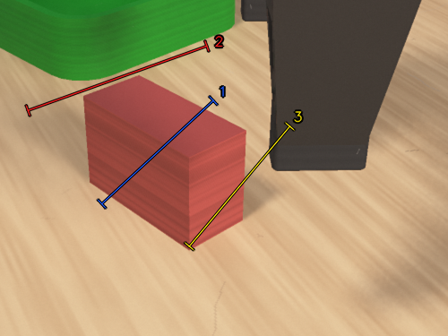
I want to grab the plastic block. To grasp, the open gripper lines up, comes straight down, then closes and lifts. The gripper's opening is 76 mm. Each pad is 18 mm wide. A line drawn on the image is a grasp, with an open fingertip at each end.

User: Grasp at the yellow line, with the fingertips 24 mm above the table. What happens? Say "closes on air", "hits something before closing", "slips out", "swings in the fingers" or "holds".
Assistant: slips out
